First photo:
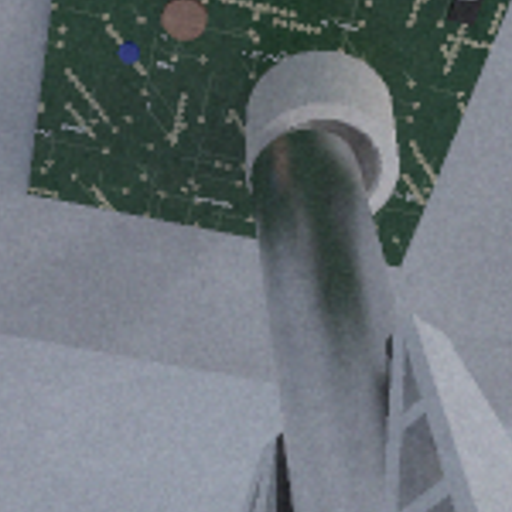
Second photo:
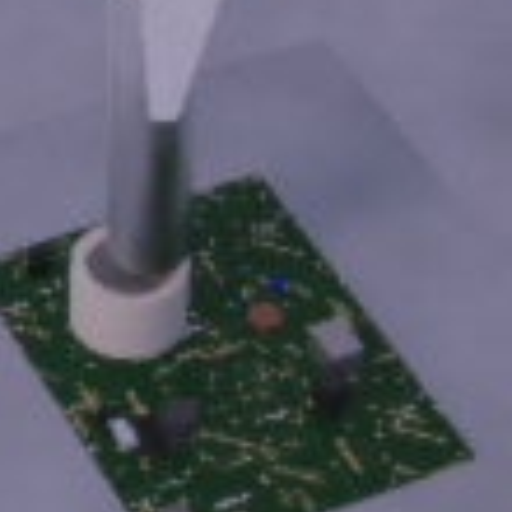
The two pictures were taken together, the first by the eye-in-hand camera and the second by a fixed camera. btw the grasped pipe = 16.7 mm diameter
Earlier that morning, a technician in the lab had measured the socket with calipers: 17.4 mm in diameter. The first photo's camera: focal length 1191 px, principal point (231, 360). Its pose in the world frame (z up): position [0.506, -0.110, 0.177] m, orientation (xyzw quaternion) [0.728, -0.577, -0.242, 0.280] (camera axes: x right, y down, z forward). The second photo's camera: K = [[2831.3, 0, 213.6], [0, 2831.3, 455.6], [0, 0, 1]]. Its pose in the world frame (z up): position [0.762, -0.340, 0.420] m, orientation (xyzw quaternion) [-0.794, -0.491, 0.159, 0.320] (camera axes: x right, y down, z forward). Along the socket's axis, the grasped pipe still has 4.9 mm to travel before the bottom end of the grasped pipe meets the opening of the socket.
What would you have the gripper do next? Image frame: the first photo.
Tilt the grasped pipe's rear end 5° to the left and 3° away from the viewer, pivoting on its leading end. Move the grasped pipe 0.0027 m to the right and 0.0022 m away from the viewer. Then guide it straight in.

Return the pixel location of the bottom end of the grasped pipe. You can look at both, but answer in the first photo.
(304, 178)

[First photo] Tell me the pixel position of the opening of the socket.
(321, 170)

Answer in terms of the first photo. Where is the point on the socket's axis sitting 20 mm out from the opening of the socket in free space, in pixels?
(325, 250)

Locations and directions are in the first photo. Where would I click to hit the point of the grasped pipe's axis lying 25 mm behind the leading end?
(324, 275)

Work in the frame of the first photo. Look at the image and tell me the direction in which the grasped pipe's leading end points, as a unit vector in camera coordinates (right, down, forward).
[-0.06, -0.64, 0.76]

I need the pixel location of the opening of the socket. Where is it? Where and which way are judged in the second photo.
(130, 262)

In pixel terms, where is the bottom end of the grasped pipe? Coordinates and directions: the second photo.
(148, 243)

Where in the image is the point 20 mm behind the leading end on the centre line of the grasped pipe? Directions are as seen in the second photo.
(150, 177)

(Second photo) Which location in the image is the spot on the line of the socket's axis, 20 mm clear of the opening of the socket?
(134, 188)

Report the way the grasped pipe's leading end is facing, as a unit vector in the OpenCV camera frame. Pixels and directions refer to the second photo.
[-0.03, 0.59, 0.81]

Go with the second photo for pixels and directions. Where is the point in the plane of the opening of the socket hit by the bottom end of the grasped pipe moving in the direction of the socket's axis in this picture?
(147, 261)

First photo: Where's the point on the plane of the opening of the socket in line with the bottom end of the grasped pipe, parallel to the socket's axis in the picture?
(304, 159)

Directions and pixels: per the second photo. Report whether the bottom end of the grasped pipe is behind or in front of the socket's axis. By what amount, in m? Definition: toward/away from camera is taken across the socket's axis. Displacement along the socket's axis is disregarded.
0.0004 m behind

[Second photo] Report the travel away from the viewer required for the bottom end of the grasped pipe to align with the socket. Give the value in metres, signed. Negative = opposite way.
-0.0004

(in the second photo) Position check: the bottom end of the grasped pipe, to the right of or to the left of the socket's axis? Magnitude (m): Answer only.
0.0034 m right

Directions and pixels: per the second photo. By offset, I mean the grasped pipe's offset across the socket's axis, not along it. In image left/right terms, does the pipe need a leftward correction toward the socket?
Yes
